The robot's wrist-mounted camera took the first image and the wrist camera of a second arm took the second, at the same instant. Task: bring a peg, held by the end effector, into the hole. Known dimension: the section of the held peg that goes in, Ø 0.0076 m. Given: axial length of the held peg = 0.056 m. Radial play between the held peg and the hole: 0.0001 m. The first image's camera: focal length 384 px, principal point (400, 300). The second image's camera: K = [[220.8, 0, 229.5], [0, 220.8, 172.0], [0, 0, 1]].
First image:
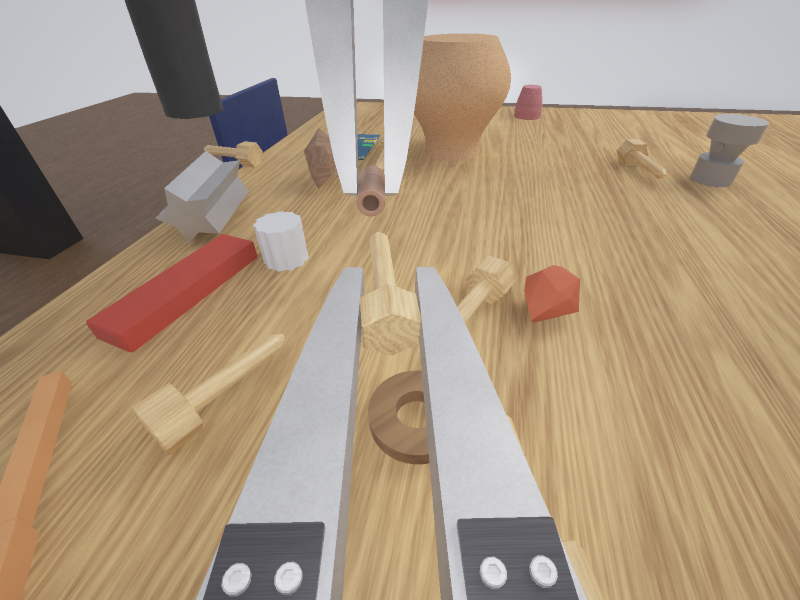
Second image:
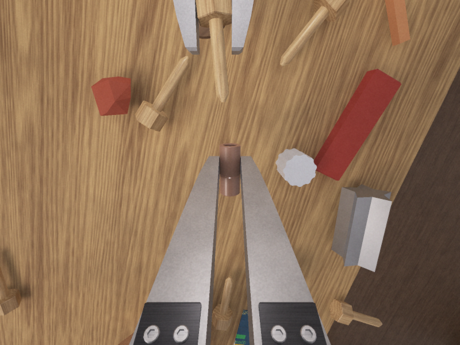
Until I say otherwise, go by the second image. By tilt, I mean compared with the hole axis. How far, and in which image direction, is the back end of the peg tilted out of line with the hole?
5° to the left
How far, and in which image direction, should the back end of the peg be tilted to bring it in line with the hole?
5° to the right
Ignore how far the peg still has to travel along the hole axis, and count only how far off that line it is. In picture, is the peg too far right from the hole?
No
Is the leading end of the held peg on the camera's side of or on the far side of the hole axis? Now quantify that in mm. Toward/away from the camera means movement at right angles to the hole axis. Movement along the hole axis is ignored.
Far side, 2 mm
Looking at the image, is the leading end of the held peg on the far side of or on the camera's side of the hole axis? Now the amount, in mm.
Far side, 2 mm
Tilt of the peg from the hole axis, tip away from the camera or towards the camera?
Towards
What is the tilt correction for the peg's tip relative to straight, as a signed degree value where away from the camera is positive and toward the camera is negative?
+5°
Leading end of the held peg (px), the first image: (378, 234)
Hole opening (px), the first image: (370, 203)
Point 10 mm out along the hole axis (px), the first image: (369, 213)
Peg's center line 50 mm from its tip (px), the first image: (390, 322)
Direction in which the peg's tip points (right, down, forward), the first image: [-0.12, -0.69, 0.72]
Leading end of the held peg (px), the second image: (223, 102)
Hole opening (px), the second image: (230, 144)
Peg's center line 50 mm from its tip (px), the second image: (214, 6)
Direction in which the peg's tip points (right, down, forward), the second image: [0.09, 0.97, 0.22]
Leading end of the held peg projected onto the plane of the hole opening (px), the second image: (223, 144)
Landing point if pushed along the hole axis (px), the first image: (379, 207)
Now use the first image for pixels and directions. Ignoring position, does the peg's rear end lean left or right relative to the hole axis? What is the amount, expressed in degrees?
Right, 6 degrees
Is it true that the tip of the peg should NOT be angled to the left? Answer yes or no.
yes
